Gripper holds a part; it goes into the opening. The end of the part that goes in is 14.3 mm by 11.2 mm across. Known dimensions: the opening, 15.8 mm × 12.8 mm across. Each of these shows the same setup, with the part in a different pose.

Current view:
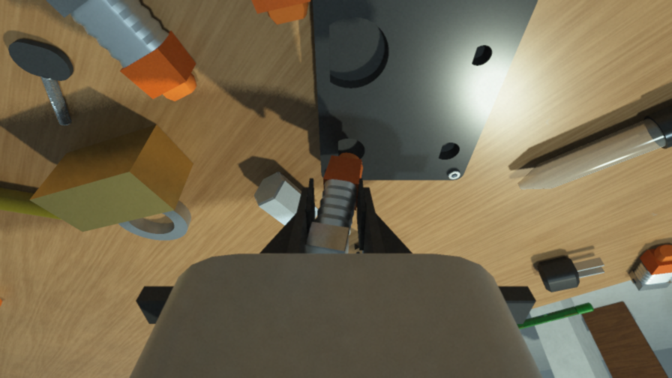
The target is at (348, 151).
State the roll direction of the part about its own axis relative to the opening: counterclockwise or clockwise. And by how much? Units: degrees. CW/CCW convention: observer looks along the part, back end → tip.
0°
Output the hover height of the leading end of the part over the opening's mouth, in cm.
0.68 cm

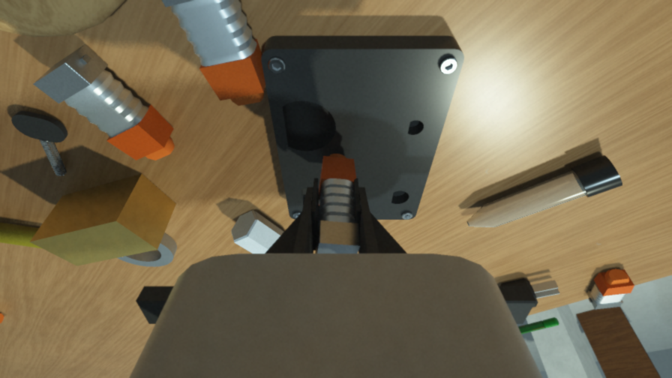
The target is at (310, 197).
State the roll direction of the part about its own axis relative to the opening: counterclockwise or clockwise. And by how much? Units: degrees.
clockwise, 8°
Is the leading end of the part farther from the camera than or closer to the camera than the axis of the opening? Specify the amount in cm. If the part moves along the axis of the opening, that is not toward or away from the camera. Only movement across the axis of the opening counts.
closer, 2.98 cm
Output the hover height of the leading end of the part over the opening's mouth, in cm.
0.28 cm

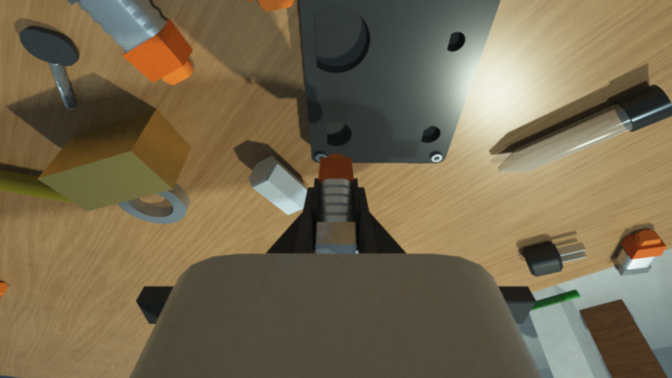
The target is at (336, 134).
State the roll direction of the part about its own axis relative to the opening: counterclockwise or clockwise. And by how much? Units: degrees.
0°
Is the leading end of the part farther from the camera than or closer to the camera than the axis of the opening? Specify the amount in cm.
0.00 cm
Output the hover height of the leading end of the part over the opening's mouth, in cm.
2.02 cm

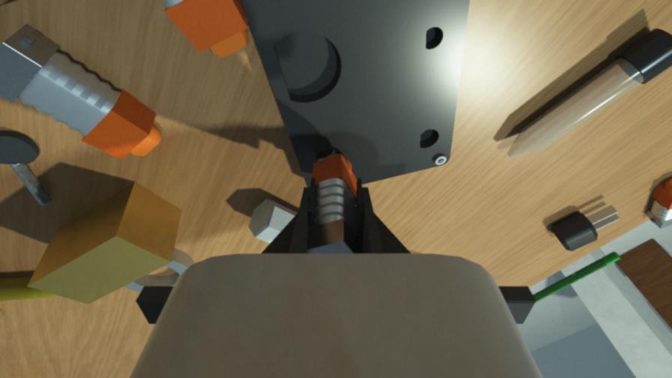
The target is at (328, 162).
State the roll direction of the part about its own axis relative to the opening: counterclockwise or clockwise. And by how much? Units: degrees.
counterclockwise, 15°
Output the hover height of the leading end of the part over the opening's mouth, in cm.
0.09 cm

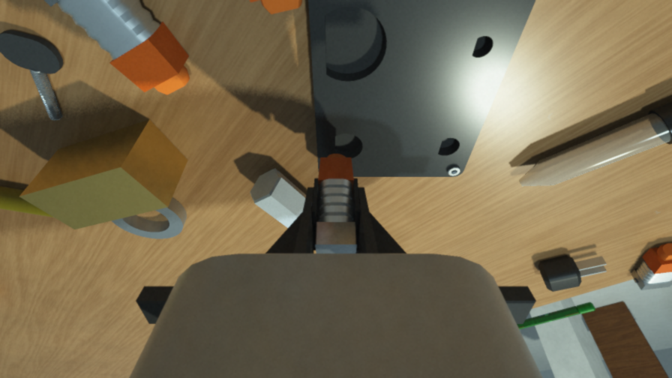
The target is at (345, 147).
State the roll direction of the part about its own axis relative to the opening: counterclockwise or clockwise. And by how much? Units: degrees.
0°
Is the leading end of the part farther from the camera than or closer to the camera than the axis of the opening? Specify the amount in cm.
farther, 0.49 cm
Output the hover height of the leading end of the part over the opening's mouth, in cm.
0.52 cm

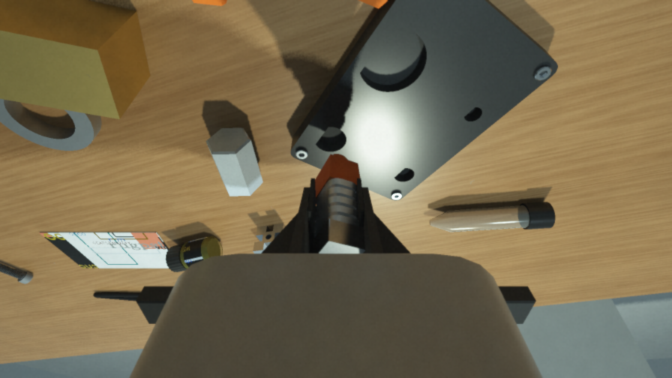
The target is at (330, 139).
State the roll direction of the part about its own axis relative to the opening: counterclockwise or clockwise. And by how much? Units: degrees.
counterclockwise, 7°
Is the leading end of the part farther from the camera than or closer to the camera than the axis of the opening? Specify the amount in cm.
farther, 0.19 cm
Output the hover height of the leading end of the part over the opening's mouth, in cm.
1.38 cm

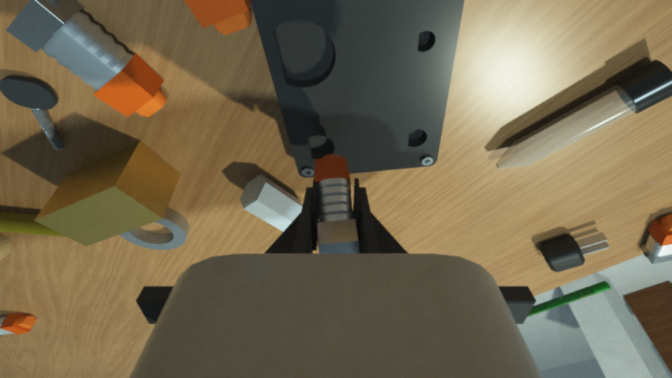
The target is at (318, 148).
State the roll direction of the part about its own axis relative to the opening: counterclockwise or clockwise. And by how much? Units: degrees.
clockwise, 2°
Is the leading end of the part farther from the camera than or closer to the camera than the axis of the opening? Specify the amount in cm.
closer, 0.12 cm
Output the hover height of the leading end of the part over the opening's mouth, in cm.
1.20 cm
